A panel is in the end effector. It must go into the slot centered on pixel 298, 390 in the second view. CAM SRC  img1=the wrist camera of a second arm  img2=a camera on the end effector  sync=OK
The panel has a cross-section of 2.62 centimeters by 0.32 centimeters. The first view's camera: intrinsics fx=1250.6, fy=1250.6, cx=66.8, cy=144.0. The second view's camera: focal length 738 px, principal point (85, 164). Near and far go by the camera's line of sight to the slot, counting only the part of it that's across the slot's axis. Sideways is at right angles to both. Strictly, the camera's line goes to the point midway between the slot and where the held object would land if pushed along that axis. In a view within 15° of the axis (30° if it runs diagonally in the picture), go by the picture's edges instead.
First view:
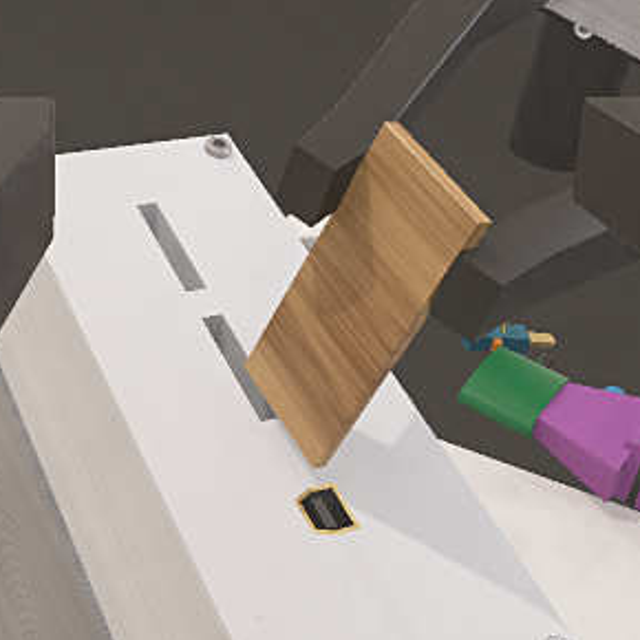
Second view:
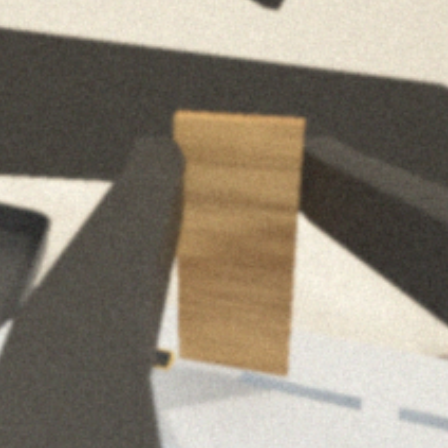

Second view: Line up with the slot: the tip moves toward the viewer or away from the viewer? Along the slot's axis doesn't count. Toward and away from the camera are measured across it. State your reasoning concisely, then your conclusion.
The second view: tip at (232, 364), slot at (298, 390)
The first view: tip at (282, 415), slot at (240, 365)
Let g be the gap along the axis, d the offset away from the second view's camera, and s the offset to the right in the second view
s ≈ -15.7 mm
In the second view it looks 3.4 mm out along the axis: 0.85 g + 0.52 d + 0.03 s = 3.4
In the first view it looks -5.9 mm out along the axis: 0.69 g - 0.57 d + 0.45 s = -5.9
Solving: g = 3.3 mm, d = 2.0 mm
=> Toward
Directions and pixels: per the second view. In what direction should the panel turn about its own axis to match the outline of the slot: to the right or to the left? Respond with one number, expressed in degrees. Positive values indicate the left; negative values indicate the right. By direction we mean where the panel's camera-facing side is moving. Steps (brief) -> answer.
Across its tip, its midline runs from (179, 355) to (288, 373)
Matched to the slot, that would run from (180, 352) to (287, 376)
So it's rolled about 4° to the right
=> +4
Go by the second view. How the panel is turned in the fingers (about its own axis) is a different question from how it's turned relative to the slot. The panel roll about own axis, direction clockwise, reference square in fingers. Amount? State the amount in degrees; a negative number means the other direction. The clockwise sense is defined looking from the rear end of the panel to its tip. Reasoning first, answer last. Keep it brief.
Across its tip, its midline runs from (179, 355) to (288, 373)
Square in the fingers, that would run from (178, 367) to (286, 361)
So it's rolled about 20° clockwise
=> +20
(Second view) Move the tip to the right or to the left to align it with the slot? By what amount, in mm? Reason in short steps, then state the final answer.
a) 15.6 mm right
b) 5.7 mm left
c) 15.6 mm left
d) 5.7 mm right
Tip at (232, 364), slot at (298, 390)
Gap along the axis ≈ 3.3 mm
Pushed straight in, it lands at (232, 376)
Its miss has a component of 67.6 px to the left
Scale that way ≈ 4.32 px/mm
Offset = 67.6 / 4.32 = 15.6 mm
=> a
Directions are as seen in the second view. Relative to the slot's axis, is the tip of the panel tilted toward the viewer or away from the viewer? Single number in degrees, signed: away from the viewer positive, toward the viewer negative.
+10
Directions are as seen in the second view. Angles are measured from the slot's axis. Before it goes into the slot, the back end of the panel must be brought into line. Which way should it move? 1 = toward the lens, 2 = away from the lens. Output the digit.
2
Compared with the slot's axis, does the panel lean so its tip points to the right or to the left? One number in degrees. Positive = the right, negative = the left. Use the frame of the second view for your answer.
+1
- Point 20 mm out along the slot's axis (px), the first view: (265, 300)
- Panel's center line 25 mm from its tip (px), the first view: (337, 328)
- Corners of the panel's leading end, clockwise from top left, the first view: (242, 366), (254, 364), (325, 466), (312, 469)
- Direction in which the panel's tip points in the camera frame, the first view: [-0.31, 0.77, 0.56]
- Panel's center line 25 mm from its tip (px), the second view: (234, 277)
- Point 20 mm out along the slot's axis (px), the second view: (305, 313)
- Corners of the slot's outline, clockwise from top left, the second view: (241, 371), (362, 398), (361, 410), (236, 381)
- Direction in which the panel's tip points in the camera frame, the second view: [0.07, 0.90, 0.42]
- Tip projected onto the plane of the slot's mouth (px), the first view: (278, 425)
